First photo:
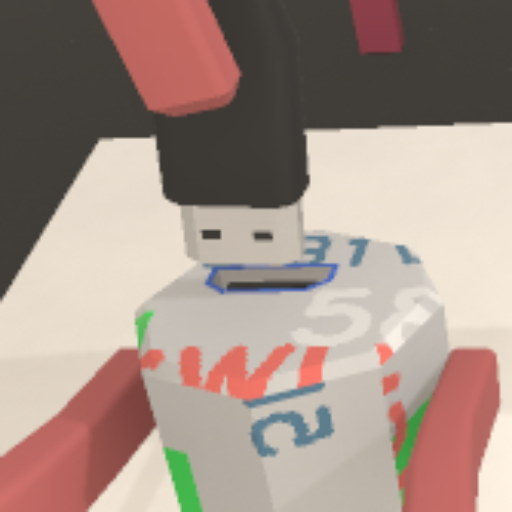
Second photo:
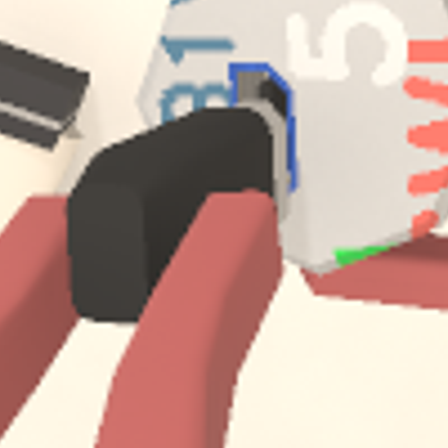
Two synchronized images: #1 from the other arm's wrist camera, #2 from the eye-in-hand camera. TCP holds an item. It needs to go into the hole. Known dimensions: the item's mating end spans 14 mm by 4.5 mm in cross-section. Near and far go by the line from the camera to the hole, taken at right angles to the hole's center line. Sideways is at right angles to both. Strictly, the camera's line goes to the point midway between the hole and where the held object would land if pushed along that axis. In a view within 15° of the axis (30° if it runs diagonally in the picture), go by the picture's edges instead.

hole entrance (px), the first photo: (270, 278)
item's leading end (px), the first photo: (245, 258)
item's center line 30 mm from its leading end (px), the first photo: (220, 26)
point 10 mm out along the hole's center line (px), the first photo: (256, 210)
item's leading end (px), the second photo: (268, 167)
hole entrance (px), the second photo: (264, 137)
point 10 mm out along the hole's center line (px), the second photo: (232, 164)
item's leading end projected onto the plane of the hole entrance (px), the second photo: (280, 156)
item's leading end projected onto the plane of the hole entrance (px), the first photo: (251, 285)
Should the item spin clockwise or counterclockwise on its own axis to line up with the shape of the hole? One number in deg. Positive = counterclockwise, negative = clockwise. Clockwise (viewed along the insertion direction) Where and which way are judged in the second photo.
-1
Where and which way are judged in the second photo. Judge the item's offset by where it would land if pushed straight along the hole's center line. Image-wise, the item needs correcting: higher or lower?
Higher
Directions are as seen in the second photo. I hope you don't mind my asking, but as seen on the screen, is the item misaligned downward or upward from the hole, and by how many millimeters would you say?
Downward, 2.0 mm
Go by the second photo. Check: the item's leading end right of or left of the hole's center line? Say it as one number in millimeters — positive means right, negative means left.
1.6
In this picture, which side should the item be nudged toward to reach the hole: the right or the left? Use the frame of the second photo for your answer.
It should be nudged toward the left.
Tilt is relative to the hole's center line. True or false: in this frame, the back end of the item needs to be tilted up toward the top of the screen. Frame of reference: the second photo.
False
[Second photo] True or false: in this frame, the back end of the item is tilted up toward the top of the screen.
True
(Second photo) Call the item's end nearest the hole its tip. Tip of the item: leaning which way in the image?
Right
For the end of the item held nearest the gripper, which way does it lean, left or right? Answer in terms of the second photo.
left
